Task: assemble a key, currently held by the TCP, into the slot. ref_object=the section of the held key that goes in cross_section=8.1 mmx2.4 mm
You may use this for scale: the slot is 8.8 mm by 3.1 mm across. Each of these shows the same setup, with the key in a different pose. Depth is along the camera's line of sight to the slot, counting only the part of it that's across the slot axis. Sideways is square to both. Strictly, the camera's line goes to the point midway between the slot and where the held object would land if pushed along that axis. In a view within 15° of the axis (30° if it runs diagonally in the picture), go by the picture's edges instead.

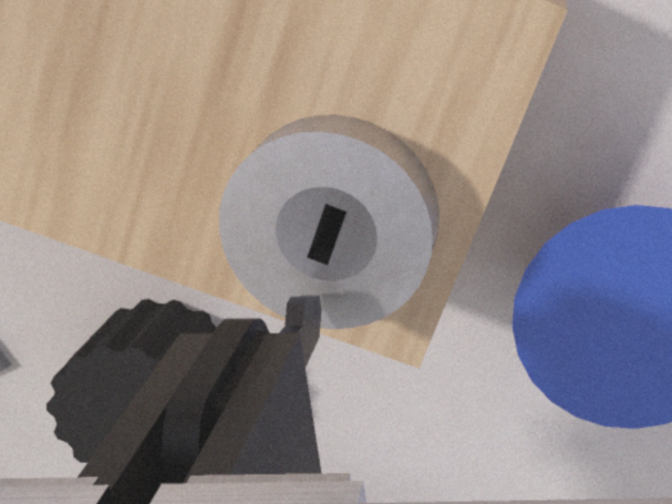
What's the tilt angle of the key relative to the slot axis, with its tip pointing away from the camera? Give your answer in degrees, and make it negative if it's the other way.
-4
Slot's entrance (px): x=326, y=234

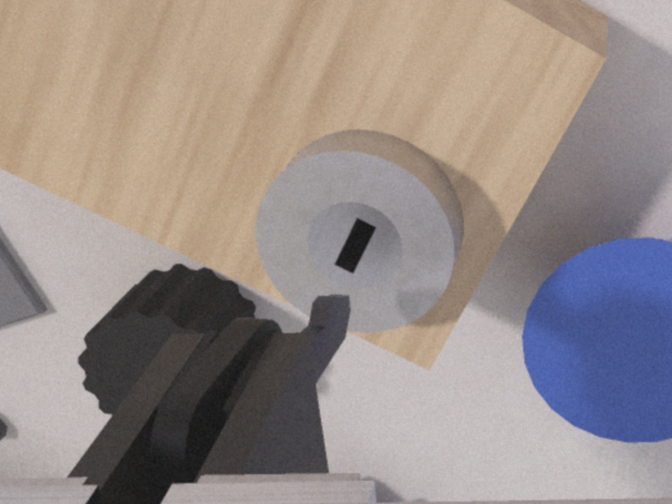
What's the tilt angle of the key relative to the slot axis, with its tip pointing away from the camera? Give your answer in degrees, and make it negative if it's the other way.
-2
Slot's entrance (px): x=355, y=246

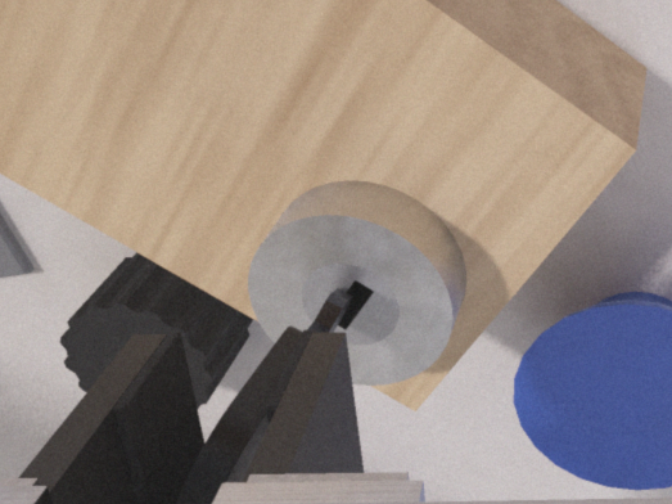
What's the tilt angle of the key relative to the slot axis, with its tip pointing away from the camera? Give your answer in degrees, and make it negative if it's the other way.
5
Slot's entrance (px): x=350, y=305

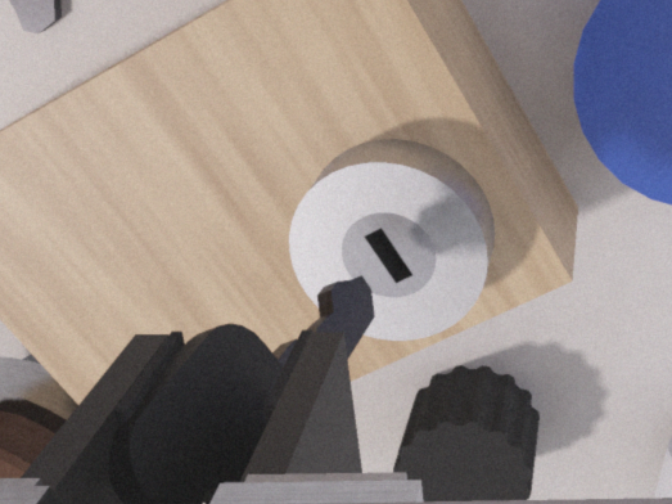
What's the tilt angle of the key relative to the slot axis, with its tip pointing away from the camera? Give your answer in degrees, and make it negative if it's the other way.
-9
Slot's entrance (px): x=388, y=255

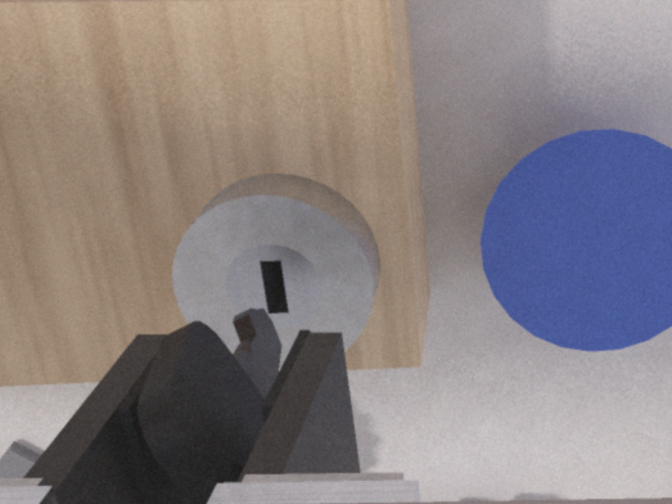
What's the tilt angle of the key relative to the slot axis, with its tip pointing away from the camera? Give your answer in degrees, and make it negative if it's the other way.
6
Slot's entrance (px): x=274, y=287

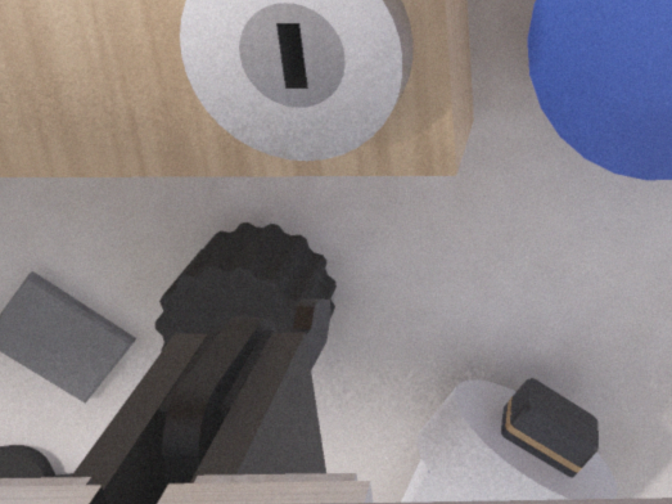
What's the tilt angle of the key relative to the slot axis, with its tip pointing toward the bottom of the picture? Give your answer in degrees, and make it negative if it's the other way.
1
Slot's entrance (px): x=292, y=56

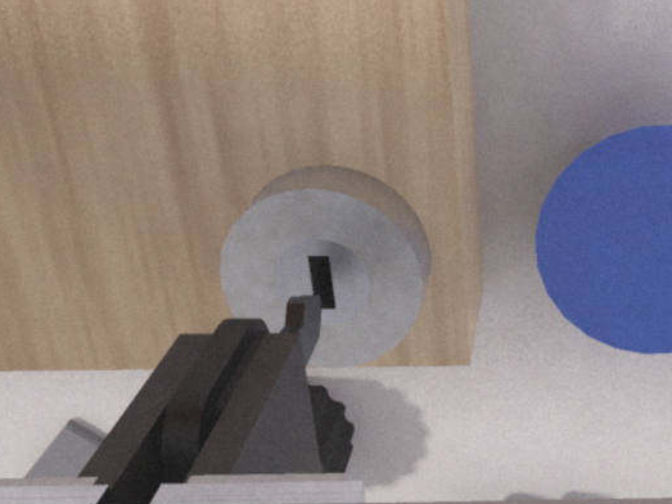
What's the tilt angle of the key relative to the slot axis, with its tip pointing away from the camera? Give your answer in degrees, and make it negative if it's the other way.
0
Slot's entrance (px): x=322, y=282

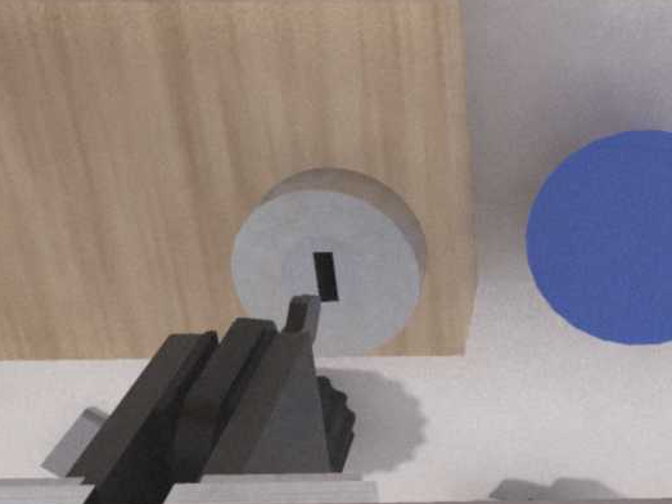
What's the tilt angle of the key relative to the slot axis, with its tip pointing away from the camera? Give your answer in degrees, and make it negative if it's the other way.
0
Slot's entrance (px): x=326, y=277
